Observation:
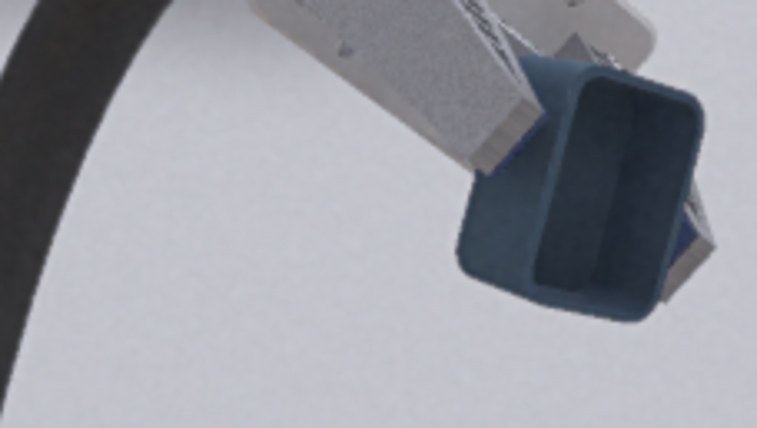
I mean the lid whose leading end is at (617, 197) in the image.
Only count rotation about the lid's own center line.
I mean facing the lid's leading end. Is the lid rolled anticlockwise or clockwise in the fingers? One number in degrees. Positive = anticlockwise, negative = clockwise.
+19.1
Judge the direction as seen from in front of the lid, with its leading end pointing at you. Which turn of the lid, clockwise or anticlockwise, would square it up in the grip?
clockwise
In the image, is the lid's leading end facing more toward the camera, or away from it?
toward
